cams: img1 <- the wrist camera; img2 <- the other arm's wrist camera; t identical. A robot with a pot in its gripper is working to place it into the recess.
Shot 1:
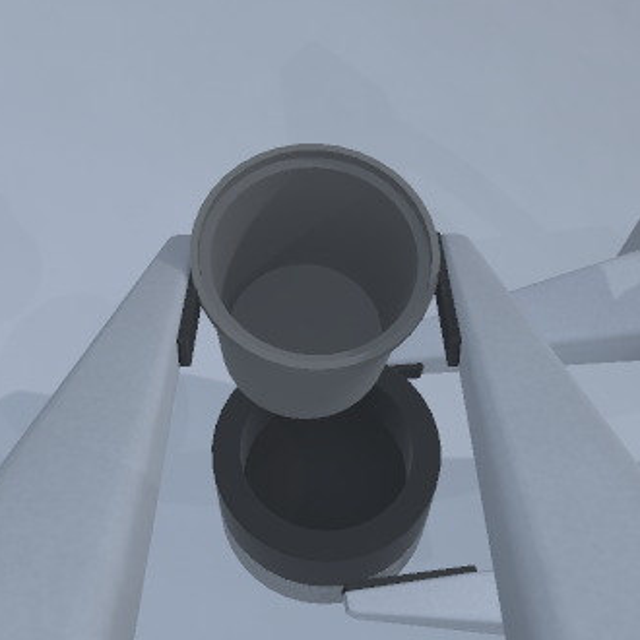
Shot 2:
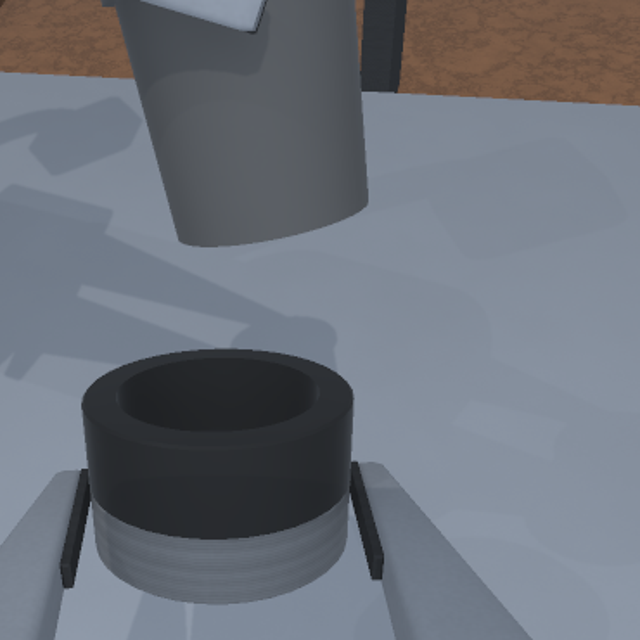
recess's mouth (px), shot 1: [326, 446]
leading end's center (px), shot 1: [304, 336]
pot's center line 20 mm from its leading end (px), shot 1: [311, 284]
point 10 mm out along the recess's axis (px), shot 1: [328, 420]
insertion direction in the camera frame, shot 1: [-0.02, 0.59, 0.80]
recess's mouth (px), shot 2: [217, 390]
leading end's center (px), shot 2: [271, 218]
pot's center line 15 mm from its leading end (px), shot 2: [251, 99]
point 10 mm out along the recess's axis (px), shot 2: [215, 323]
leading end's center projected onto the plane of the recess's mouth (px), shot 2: [271, 383]
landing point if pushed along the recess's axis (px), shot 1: [304, 406]
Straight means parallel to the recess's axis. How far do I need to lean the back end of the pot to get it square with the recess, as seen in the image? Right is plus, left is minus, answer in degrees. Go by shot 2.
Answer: 10°
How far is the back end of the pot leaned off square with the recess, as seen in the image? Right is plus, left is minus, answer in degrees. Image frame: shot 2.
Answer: -10°
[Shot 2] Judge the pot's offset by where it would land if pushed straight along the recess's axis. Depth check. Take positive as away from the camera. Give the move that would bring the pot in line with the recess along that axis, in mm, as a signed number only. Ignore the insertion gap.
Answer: -3
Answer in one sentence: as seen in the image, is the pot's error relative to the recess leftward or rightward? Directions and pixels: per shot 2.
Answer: Its error is rightward.
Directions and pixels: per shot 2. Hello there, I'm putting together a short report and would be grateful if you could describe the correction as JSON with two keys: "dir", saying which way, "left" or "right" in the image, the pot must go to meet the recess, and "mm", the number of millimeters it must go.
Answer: {"dir": "left", "mm": 8}
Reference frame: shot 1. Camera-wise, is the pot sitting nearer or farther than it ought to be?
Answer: farther
